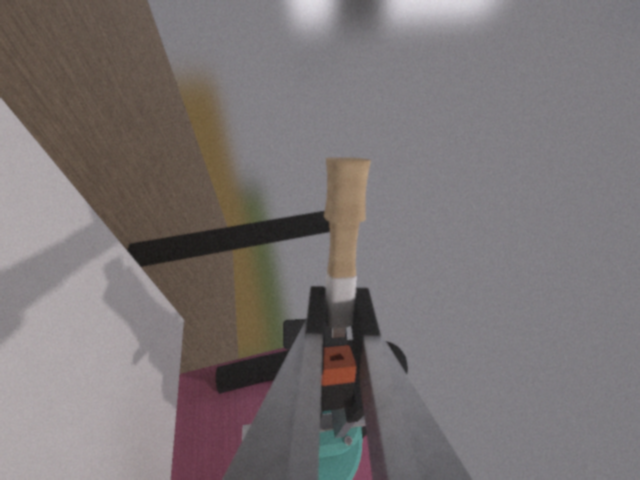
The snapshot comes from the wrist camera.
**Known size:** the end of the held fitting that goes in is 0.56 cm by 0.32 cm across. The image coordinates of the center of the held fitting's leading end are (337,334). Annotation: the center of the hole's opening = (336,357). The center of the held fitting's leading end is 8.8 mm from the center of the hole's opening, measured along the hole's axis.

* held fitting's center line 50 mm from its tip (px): (344,219)
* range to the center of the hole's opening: 12.2 cm
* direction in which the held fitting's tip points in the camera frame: [-0.02, 0.93, 0.37]
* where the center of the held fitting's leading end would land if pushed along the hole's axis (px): (336,351)
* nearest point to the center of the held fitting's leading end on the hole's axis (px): (337,340)
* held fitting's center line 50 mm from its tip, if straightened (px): (344,219)

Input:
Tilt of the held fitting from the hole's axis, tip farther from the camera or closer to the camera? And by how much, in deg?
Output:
0°

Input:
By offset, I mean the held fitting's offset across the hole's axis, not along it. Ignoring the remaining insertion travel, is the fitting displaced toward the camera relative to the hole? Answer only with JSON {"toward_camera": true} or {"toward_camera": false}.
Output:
{"toward_camera": false}

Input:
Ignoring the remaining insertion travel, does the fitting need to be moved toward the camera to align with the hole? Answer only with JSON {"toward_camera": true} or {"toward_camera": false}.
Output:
{"toward_camera": true}
